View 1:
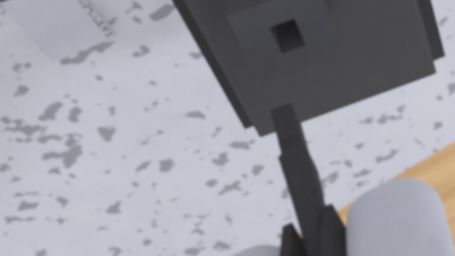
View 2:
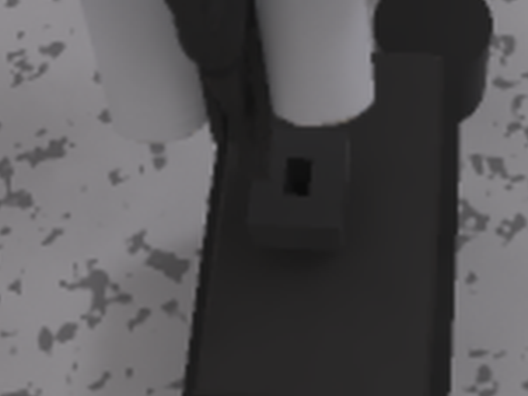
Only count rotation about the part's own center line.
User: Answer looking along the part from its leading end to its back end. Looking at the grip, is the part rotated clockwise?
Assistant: no
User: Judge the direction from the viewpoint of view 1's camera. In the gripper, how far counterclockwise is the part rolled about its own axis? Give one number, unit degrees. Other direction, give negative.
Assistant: -10
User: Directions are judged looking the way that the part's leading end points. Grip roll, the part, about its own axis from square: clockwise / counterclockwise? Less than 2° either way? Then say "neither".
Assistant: clockwise
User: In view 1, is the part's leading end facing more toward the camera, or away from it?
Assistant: away
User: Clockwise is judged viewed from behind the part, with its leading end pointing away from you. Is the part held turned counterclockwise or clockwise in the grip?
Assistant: clockwise
